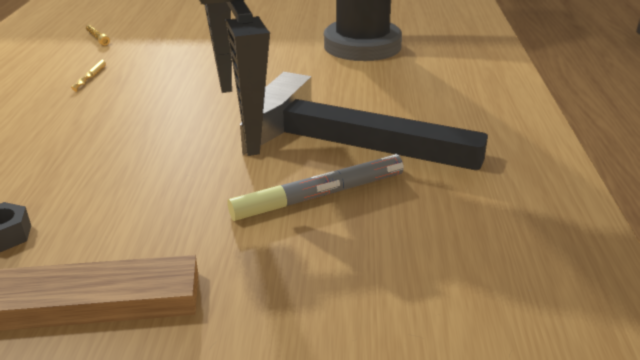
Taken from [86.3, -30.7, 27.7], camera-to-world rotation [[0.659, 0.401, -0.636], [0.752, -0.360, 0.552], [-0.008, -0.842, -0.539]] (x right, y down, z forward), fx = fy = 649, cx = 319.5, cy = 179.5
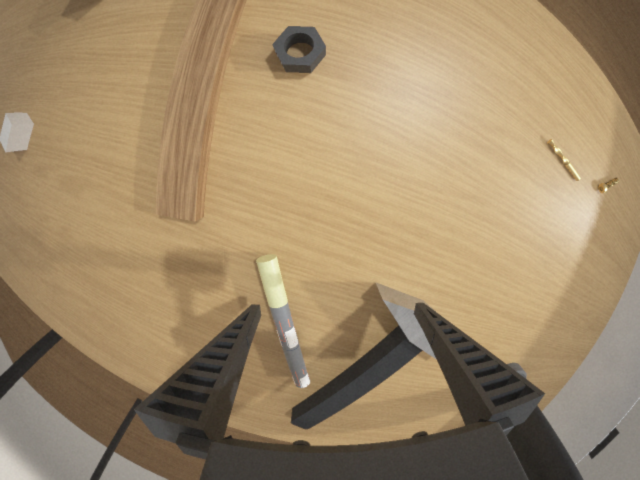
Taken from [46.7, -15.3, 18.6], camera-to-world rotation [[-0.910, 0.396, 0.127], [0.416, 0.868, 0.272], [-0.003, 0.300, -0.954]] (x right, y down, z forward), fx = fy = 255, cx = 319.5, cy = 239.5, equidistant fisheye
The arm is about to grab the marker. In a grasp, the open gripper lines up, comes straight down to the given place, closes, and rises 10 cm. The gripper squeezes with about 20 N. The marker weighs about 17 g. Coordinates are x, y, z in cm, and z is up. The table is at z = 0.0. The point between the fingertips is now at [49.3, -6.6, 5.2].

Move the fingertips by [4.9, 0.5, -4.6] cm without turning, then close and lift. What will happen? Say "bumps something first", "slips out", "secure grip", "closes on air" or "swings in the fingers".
secure grip

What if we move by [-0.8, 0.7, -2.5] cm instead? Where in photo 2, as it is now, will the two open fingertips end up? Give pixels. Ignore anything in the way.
[282, 295] and [416, 293]

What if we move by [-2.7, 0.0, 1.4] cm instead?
[296, 308] and [459, 301]

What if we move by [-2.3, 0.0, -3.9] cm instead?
[297, 271] and [424, 270]
